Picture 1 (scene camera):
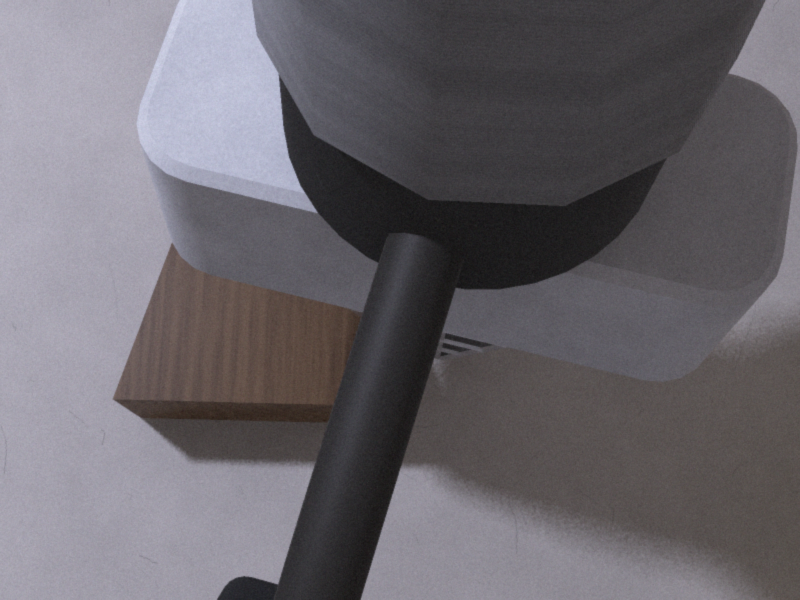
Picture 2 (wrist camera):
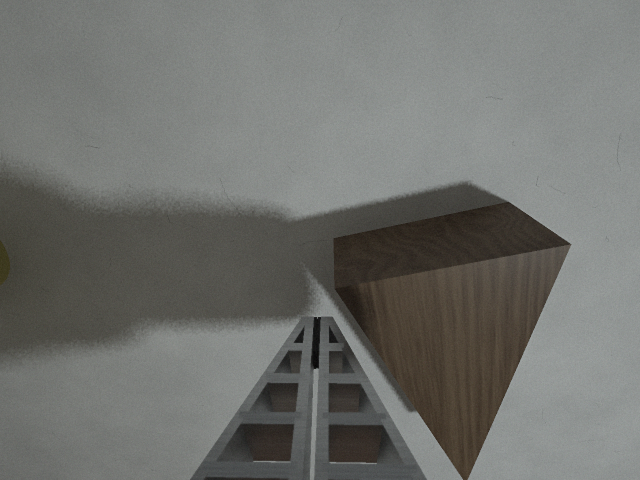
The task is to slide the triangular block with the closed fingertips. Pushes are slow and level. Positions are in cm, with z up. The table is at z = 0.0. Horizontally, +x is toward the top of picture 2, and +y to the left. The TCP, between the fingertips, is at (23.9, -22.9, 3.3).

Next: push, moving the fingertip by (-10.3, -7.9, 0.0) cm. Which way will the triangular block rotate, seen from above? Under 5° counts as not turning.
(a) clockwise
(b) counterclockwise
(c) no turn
c

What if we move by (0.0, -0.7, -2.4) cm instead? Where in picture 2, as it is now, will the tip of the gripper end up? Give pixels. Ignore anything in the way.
(334, 290)

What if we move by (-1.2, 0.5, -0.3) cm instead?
(307, 342)
